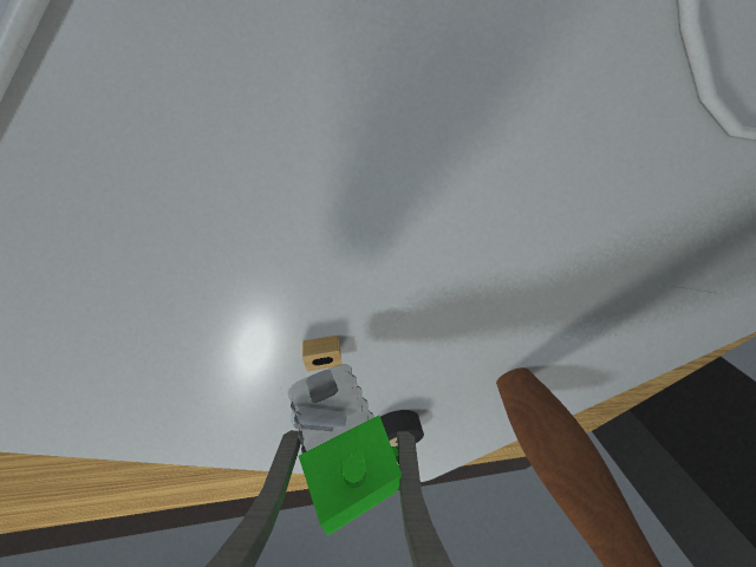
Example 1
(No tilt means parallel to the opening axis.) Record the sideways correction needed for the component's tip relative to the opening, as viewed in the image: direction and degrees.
Right, 15°
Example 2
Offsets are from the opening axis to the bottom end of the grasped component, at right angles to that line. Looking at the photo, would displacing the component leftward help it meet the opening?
No
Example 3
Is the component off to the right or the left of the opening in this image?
The left
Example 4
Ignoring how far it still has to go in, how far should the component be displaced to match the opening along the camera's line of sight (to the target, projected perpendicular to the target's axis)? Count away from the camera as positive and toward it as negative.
+20 mm
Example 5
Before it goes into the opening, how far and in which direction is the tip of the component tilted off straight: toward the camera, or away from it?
2° away from the camera
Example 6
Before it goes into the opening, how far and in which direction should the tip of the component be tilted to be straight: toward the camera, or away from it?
2° toward the camera
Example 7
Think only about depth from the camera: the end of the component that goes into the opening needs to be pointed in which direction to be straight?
Toward the camera
